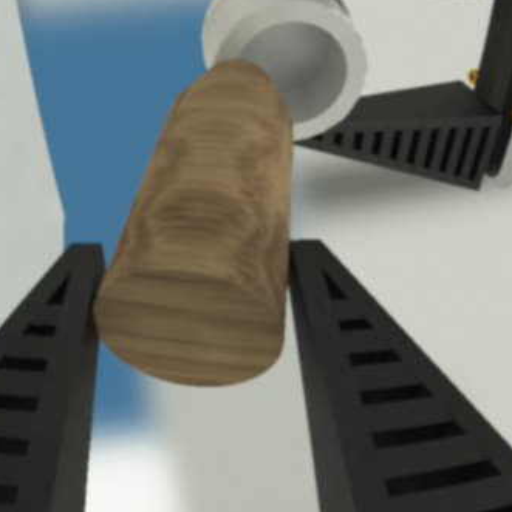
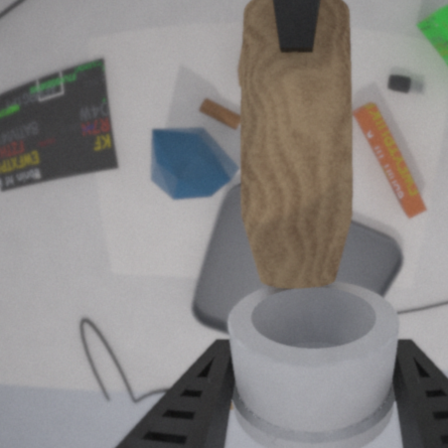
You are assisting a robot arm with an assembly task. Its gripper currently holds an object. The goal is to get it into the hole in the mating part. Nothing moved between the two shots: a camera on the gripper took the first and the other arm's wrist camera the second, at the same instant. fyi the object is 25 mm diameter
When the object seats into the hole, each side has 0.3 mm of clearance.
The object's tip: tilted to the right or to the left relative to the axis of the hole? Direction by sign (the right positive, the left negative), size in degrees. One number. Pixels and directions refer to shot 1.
+10
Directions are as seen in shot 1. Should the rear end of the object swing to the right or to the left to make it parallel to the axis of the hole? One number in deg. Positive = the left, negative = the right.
-10
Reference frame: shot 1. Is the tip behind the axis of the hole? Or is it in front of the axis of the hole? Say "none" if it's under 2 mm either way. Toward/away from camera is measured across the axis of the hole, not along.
none
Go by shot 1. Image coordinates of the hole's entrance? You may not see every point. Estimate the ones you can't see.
x=291, y=75
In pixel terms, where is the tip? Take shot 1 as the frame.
x=237, y=95
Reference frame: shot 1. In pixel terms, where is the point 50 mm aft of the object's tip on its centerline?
x=202, y=259
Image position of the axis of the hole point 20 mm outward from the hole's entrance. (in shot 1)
x=308, y=122
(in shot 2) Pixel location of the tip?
x=297, y=279
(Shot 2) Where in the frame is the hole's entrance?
x=313, y=313
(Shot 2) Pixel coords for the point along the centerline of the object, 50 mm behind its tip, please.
x=296, y=65
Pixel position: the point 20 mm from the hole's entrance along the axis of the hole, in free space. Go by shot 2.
x=313, y=217
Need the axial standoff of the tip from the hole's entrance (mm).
2.4 mm
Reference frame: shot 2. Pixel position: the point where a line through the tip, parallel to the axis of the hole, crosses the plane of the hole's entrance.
x=298, y=288
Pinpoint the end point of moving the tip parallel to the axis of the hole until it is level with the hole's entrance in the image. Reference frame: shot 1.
x=236, y=90
